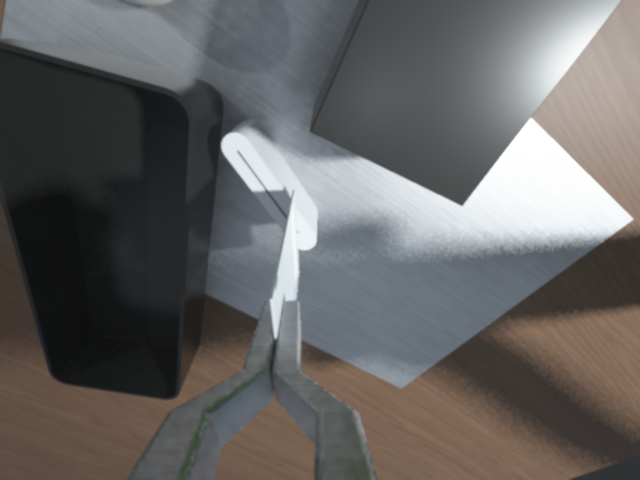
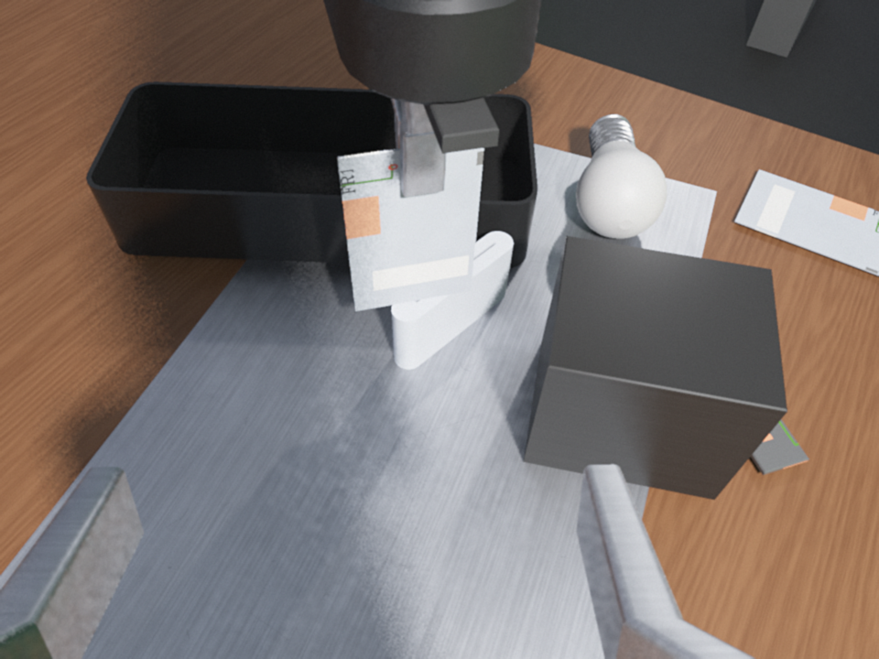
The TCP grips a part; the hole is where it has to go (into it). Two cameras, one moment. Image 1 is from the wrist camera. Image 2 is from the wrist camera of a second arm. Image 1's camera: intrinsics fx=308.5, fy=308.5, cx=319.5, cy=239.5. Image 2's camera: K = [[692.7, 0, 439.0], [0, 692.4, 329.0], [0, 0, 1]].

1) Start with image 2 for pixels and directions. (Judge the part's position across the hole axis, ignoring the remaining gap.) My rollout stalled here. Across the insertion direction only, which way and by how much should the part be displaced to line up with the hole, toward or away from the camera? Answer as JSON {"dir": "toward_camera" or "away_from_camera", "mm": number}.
{"dir": "away_from_camera", "mm": 19}
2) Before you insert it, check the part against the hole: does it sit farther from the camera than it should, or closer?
Closer
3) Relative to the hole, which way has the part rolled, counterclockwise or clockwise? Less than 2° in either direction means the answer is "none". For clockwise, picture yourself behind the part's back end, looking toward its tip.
clockwise
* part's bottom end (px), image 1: (296, 233)
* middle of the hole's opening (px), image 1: (269, 194)
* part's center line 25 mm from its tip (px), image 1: (292, 258)
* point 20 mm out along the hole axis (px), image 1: (263, 210)
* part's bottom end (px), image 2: (413, 300)
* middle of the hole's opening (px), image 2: (457, 271)
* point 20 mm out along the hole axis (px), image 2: (458, 241)
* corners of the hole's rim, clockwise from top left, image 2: (416, 299), (493, 243), (495, 244), (418, 301)
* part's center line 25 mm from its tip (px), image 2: (413, 263)
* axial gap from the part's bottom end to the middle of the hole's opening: 0 mm
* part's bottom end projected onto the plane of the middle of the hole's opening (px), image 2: (413, 300)
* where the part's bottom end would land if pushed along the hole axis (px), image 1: (296, 233)
